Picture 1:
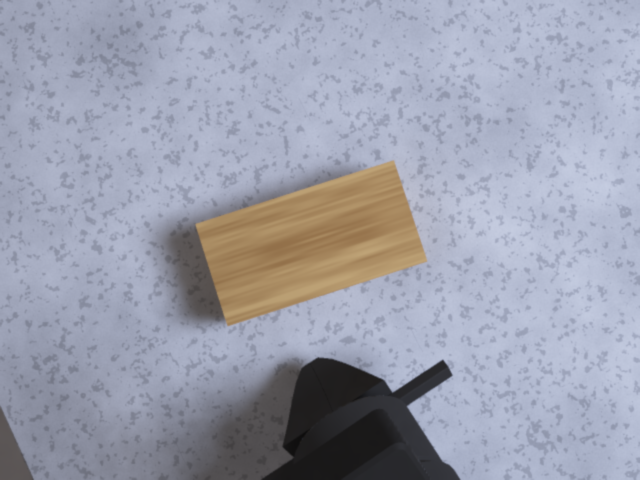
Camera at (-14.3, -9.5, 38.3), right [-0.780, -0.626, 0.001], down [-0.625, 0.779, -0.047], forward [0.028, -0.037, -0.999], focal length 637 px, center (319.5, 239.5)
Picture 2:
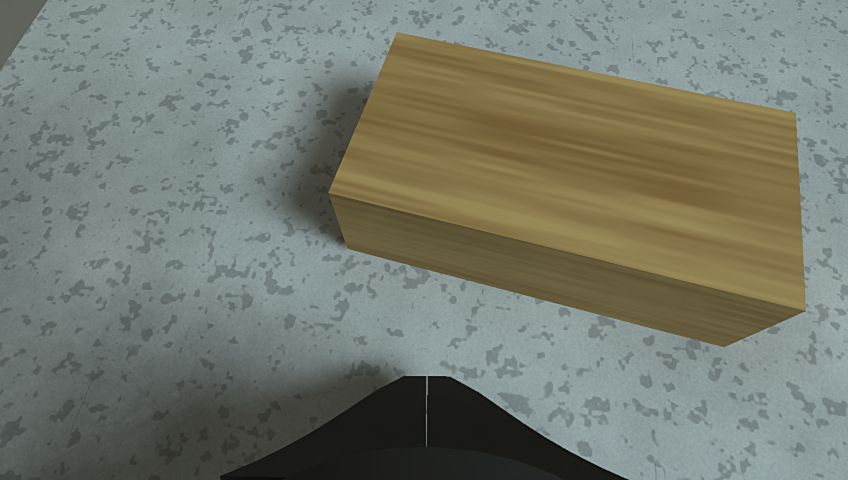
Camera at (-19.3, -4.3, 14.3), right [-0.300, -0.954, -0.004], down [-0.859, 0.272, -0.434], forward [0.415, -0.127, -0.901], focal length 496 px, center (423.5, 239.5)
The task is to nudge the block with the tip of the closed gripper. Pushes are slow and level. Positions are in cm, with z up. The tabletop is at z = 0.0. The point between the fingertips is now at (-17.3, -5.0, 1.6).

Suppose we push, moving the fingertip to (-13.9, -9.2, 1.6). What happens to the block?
It slides along with almost no turn.
